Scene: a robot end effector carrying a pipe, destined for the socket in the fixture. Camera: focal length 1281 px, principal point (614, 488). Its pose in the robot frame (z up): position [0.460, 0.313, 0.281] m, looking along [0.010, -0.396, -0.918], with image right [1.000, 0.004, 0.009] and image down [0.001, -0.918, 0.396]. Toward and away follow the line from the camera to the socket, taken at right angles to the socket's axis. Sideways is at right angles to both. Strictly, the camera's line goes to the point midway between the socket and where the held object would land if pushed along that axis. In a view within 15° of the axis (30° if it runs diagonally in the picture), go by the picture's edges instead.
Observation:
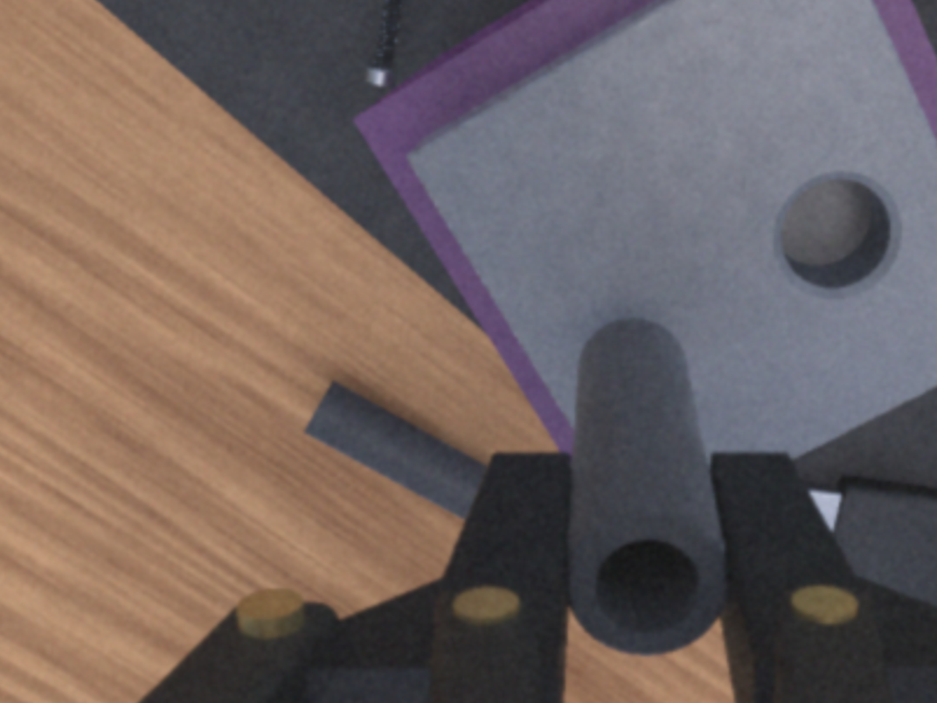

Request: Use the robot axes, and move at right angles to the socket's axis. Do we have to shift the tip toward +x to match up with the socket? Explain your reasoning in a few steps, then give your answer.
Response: Move to the right ≈ 29.6 mm, along [0.93, 0.37, 0.00]
Move away from the viewer ≈ -3.8 mm, along [0.37, -0.93, 0.00]
x: 29.6 × 0.93 + -3.8 × 0.37 = 26.1 mm
Answer: yes
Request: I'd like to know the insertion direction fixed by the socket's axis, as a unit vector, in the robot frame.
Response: [0.00, 0.00, -1.00]
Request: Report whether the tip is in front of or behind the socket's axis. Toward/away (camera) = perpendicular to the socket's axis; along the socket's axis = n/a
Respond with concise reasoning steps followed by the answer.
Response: Tip at (632, 371), socket at (837, 236)
Gap along the axis ≈ 10.9 mm
Pushed straight in, it lands at (630, 345)
Its miss has a component of 28.2 px away from the viewer
Scale that way ≈ 7.5 px/mm
Offset = 28.2 / 7.5 = 3.8 mm
Answer: behind
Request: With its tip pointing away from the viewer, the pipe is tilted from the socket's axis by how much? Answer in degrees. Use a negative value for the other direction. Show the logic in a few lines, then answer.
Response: Tip at (632, 371)
50 mm back along its center line: (644, 550)
If it were straight, that would be at (644, 550)
The difference has a component of 0.0 px toward the viewer
At about 10.38 px/mm, that's 0.0 / 10.38 = 0.0 mm
Its back end leans asin(0.0 / 50) = 0° that way
Answer: 0
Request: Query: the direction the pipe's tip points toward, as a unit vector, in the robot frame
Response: [0.00, 0.00, -1.00]
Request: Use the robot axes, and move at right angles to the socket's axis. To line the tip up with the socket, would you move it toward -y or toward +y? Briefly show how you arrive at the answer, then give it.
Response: Move to the right ≈ 29.6 mm, along [0.93, 0.37, 0.00]
Move away from the viewer ≈ -3.8 mm, along [0.37, -0.93, 0.00]
y: 29.6 × 0.37 + -3.8 × -0.93 = 14.5 mm
Answer: +y
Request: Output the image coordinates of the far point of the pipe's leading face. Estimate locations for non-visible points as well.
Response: (652, 419)
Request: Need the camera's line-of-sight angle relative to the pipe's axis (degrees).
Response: 18°
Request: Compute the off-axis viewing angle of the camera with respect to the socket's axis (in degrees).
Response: 16°
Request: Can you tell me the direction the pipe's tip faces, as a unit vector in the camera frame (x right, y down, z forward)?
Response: [-0.01, -0.40, 0.92]
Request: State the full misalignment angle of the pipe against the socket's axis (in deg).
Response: 0°
